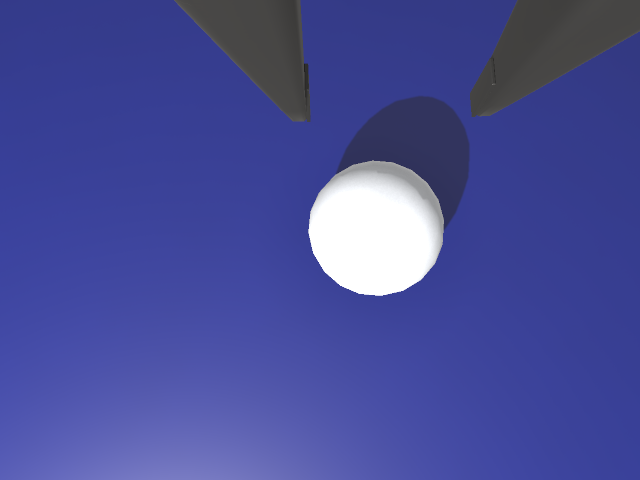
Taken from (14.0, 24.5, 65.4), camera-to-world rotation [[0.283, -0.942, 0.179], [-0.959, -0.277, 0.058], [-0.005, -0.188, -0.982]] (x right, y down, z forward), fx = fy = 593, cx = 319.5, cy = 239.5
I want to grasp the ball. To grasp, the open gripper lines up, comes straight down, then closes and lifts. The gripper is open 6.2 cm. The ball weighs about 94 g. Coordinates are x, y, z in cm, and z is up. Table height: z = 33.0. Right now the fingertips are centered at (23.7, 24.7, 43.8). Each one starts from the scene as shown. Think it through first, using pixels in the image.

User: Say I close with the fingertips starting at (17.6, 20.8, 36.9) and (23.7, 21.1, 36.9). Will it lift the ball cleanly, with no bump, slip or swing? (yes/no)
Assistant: Open fingertips: (418, 303) and (443, 182)
Their height above the table: 3.9 cm
Way in: clear.
The fingers overlap it by 1.9 cm from their tips.
They meet a corner or a slope.
That's too steep for friction to hold.
Answer: no

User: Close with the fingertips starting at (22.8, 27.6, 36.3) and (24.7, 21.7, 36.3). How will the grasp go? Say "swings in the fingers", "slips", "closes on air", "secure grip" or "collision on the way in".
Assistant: Open fingertips: (313, 169) and (434, 165)
Their height above the table: 3.3 cm
Way in: clear.
The fingers overlap it by 2.0 cm from their tips.
They meet a corner or a slope.
That's too steep for friction to hold.
Answer: slips
